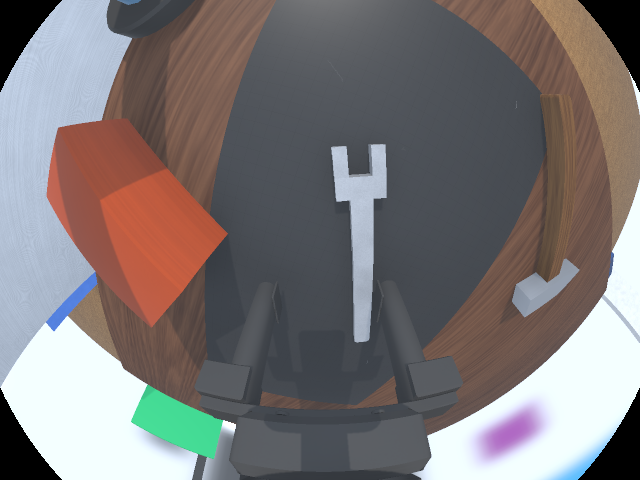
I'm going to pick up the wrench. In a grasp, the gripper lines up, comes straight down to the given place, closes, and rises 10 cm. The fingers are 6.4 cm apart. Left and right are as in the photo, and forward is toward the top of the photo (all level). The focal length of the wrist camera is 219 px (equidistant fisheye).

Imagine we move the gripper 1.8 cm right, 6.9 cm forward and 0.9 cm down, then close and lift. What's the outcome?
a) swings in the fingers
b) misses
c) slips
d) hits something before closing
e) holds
e
